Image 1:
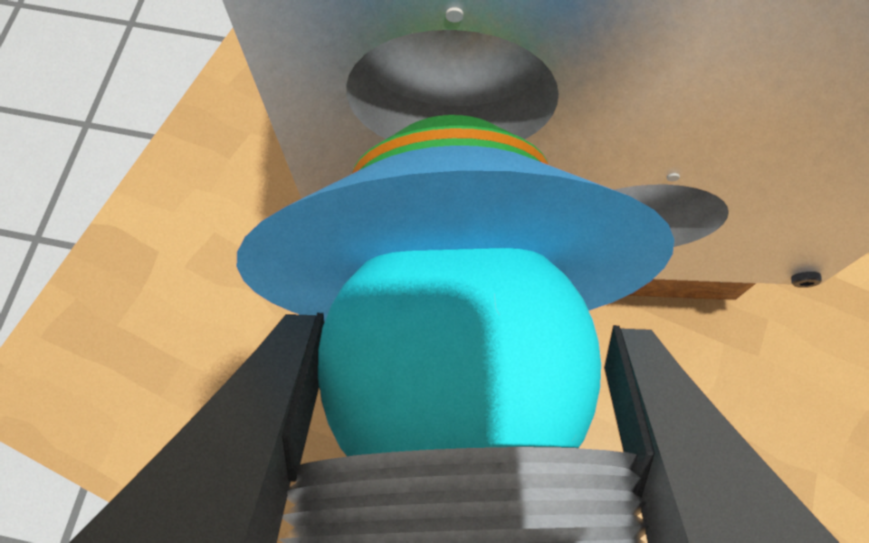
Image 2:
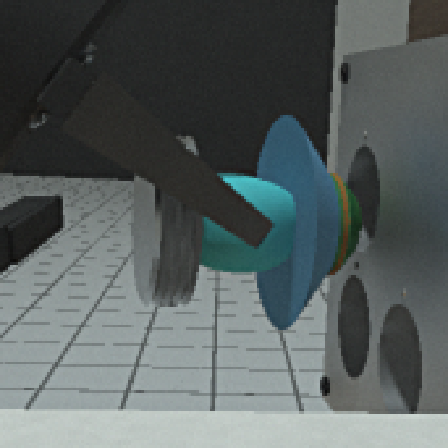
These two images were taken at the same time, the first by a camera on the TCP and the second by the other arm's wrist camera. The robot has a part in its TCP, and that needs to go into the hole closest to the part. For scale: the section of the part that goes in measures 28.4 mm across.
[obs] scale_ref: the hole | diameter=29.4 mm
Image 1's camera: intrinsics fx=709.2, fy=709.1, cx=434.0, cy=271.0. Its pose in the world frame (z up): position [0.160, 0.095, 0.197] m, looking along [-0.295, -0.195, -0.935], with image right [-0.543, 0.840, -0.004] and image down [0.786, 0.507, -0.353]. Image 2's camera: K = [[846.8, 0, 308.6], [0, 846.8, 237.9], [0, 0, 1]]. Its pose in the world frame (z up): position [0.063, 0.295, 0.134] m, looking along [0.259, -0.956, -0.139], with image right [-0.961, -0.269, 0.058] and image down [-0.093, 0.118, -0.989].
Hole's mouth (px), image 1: (451, 100)
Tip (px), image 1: (448, 147)
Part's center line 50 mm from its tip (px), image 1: (464, 503)
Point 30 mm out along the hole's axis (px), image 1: (442, 305)
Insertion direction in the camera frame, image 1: [0.05, -0.93, 0.35]
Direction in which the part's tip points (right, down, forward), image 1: [-0.03, -0.93, 0.36]
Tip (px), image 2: (349, 224)
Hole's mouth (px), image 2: (361, 198)
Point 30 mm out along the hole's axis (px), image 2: (255, 194)
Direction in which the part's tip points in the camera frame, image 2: [0.94, 0.02, 0.33]
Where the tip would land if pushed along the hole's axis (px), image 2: (359, 224)
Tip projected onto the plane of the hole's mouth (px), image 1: (449, 129)

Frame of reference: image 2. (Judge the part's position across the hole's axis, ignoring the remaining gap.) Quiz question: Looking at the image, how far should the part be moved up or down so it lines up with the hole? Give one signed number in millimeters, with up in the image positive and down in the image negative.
+7 mm

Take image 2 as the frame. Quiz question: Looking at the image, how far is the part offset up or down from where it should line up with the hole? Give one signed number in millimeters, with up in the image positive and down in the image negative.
-7 mm

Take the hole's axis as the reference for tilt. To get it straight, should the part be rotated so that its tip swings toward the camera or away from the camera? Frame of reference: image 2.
Toward the camera

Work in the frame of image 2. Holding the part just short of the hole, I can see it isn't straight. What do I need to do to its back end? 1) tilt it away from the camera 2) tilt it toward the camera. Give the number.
1

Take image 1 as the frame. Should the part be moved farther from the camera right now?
No

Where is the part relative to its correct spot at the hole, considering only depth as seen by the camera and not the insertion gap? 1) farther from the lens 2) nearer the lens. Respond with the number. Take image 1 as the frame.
1
